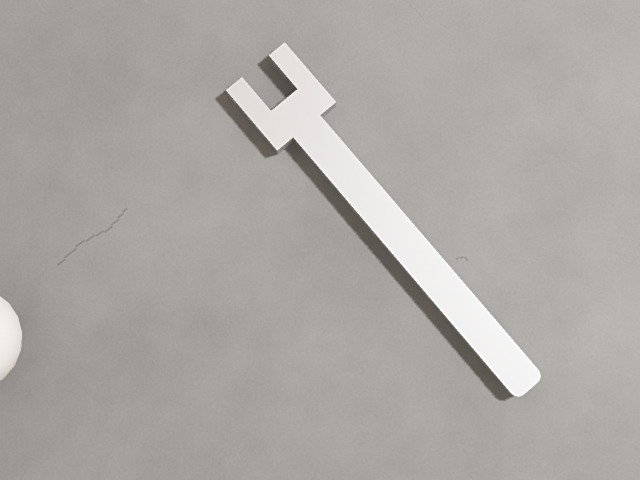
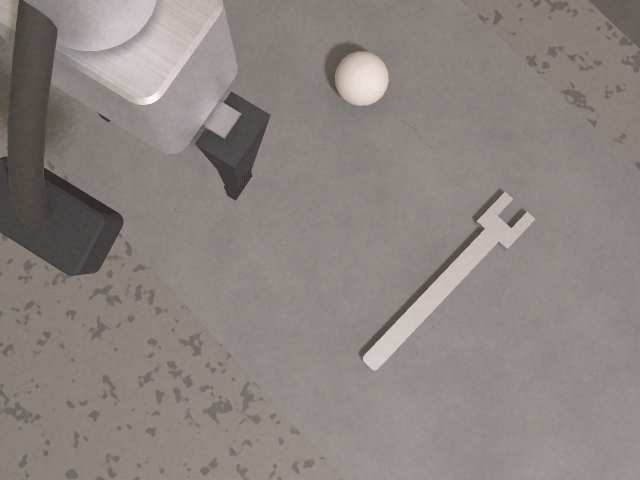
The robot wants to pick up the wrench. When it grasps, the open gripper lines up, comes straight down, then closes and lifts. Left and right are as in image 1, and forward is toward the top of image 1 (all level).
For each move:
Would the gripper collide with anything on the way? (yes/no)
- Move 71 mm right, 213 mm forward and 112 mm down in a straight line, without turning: yes
